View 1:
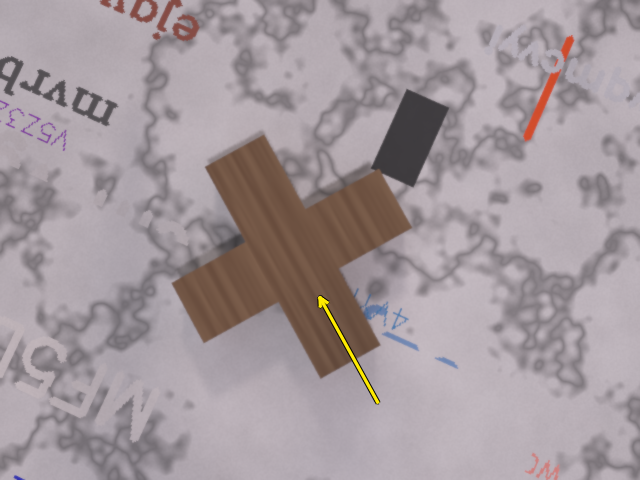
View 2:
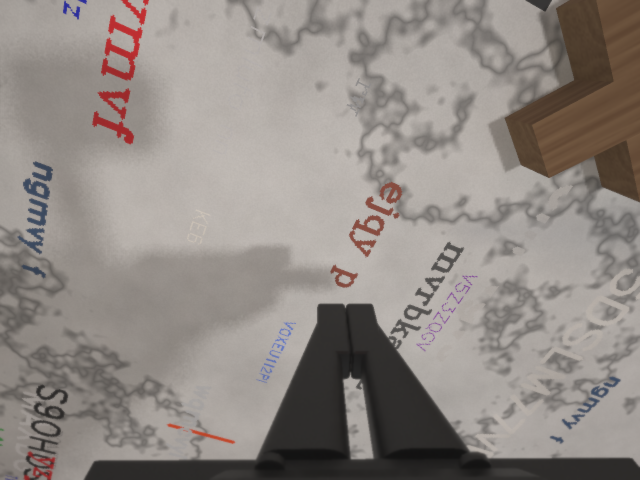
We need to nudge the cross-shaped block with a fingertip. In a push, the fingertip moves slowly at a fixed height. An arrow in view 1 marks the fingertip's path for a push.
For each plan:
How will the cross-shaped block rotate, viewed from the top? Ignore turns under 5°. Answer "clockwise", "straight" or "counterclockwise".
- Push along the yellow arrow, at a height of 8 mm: straight
